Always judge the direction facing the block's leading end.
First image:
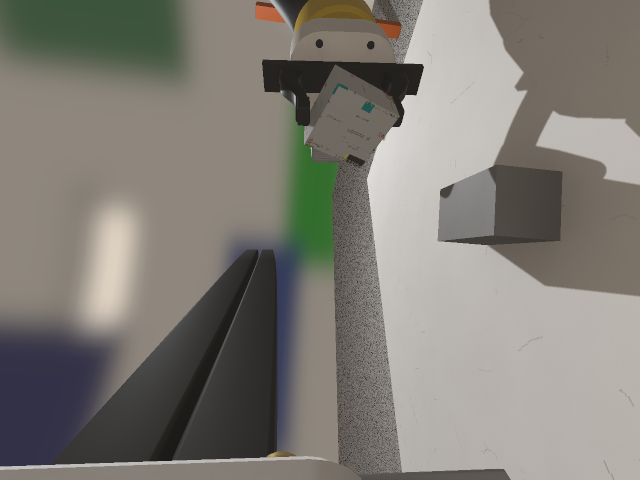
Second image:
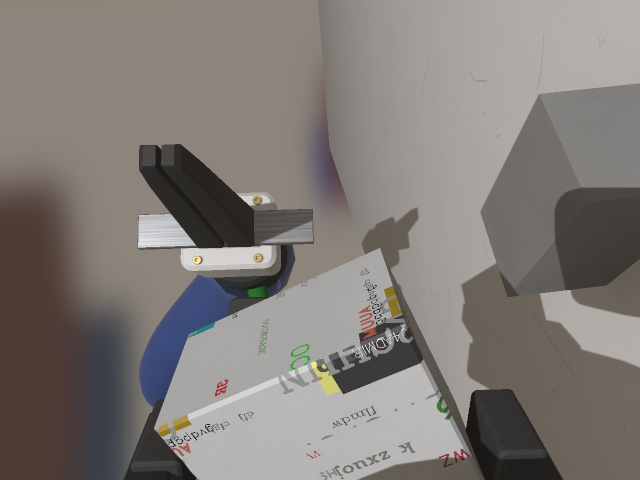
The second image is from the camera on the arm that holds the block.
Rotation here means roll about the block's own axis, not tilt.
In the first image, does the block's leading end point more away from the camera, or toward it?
toward
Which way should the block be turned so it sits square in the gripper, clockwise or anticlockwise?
anticlockwise
